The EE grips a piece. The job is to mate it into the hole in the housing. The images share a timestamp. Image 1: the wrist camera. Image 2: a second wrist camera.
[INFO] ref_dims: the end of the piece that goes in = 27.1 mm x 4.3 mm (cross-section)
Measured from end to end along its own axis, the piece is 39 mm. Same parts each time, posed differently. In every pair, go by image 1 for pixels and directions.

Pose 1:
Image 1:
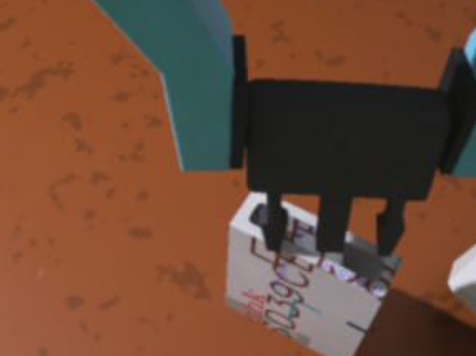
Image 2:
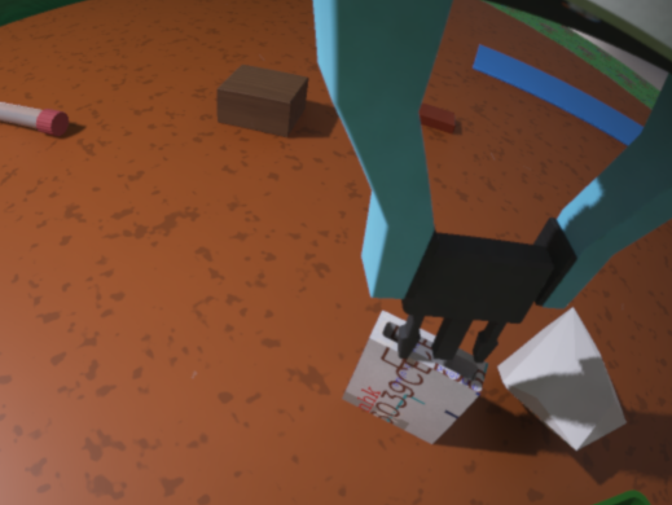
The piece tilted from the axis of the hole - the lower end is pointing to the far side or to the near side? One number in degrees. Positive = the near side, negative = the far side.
1
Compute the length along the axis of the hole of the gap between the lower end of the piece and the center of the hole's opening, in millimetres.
1.2 mm

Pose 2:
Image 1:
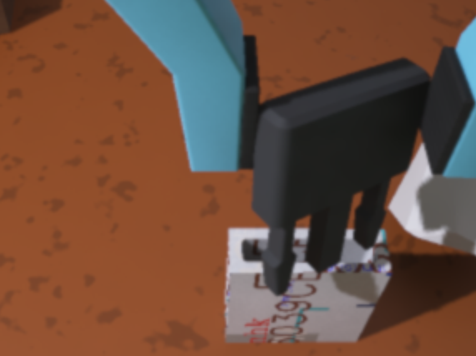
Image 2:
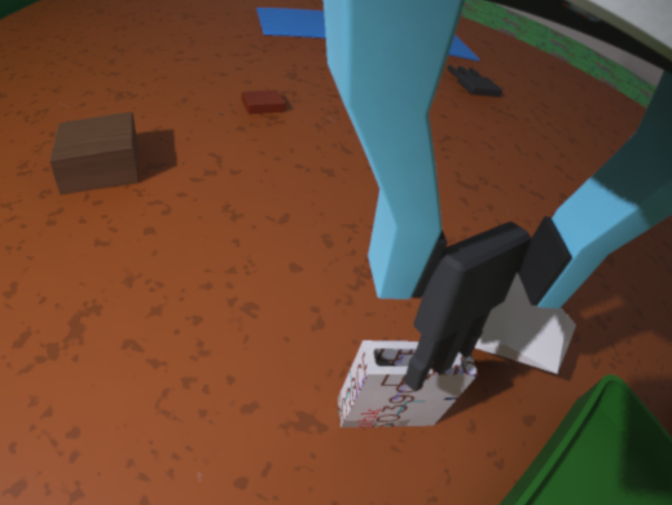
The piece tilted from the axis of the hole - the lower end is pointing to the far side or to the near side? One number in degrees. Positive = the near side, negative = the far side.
12
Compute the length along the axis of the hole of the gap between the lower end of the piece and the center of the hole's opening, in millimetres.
8.0 mm
